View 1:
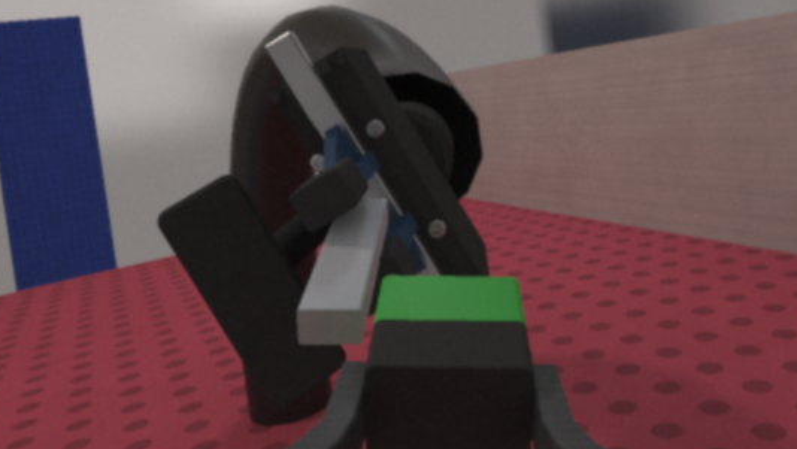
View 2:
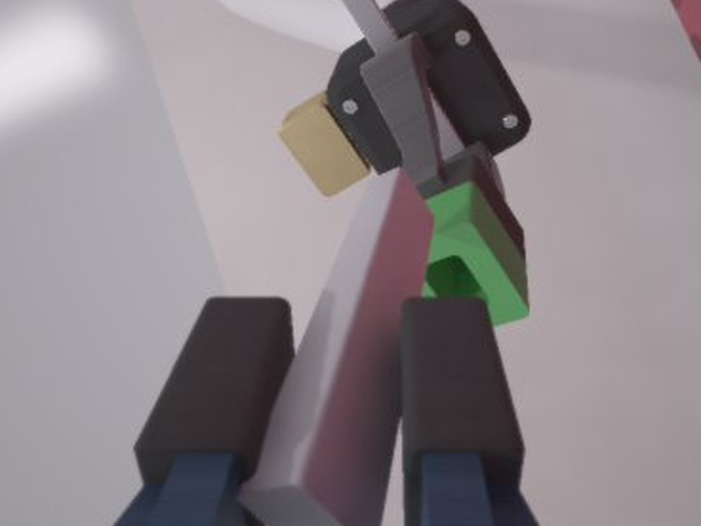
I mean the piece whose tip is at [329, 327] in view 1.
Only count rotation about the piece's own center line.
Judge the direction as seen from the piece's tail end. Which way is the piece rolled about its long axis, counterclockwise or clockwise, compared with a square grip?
Counterclockwise

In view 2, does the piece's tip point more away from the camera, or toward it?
Away
